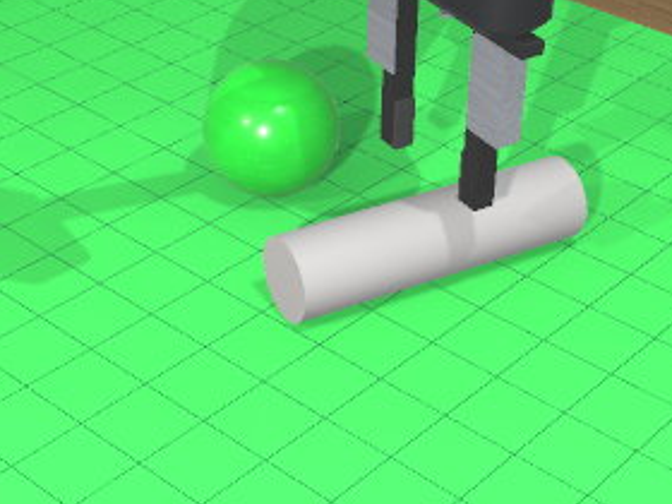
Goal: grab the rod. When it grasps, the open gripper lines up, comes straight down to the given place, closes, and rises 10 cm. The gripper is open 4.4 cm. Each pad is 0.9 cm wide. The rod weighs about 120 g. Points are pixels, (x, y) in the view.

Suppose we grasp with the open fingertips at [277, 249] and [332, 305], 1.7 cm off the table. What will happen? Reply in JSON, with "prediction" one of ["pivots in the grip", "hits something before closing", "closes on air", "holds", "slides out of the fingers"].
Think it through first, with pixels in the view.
Way in: clear.
The fingers overlap it by 1.9 cm from their tips.
Width at the pads: 3.5 cm
Once gripped, the pads press on it head-on.
Weight: about 120 g
Center of mass: [428, 236], 5.9 cm horizontally from the middle of where it's gripped
The pads can hold that.
Answer: {"prediction": "holds"}
